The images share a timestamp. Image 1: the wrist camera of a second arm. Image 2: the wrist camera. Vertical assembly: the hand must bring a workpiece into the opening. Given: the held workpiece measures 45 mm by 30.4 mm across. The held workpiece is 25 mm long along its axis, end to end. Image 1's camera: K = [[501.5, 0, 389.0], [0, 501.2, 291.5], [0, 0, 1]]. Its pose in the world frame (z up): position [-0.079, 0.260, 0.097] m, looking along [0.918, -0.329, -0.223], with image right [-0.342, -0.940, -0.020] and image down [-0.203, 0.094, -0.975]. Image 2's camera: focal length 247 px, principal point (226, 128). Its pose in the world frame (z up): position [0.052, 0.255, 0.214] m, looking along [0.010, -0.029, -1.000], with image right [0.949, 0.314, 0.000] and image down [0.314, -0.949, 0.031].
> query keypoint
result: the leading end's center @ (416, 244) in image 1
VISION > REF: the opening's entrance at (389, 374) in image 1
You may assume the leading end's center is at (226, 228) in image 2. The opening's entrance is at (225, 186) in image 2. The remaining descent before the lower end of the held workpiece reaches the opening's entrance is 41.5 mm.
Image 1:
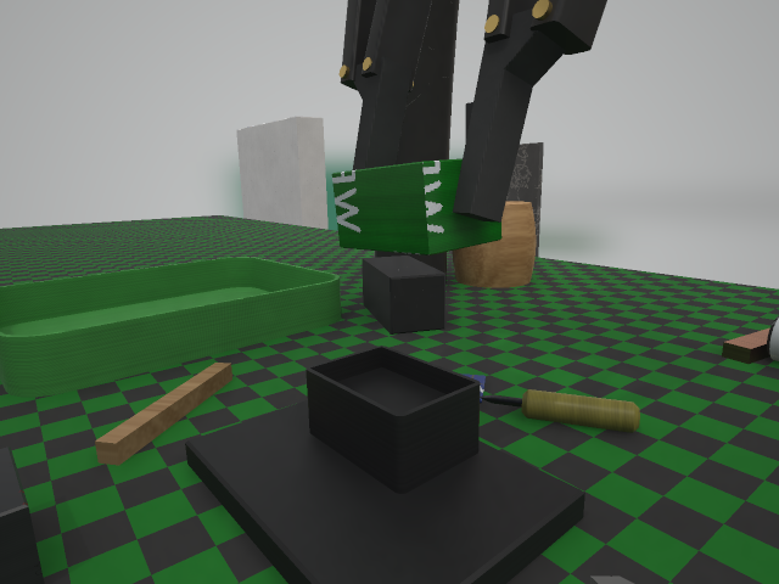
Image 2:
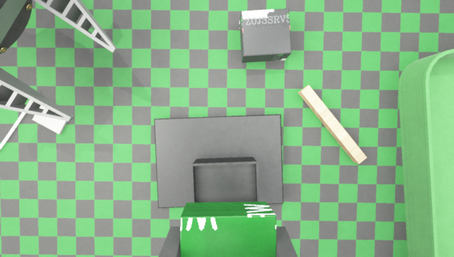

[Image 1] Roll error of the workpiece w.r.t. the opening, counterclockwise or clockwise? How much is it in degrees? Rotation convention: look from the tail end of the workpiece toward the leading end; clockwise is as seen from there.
2.1 degrees clockwise

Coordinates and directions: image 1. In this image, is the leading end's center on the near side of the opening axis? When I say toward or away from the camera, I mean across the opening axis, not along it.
no

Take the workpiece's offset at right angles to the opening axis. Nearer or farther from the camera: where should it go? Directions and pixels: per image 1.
nearer

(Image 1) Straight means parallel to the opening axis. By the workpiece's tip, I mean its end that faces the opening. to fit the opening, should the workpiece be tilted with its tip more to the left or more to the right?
left

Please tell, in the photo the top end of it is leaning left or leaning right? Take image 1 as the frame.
left

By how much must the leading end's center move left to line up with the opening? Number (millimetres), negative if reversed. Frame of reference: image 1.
9.6

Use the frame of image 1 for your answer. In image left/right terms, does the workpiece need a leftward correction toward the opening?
Yes
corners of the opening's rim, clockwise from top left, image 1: (309, 368), (381, 346), (475, 382), (399, 414)
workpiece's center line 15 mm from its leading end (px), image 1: (413, 197)
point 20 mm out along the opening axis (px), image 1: (387, 315)
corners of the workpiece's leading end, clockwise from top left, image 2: (187, 203), (264, 202), (265, 254), (187, 255)
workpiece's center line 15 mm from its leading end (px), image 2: (227, 240)
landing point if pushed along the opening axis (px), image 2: (226, 204)
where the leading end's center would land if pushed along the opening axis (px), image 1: (417, 364)

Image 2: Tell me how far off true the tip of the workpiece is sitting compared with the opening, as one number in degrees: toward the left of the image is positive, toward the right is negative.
2.7°

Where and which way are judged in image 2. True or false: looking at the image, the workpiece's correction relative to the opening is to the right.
False

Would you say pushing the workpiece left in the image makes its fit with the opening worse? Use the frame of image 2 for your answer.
No
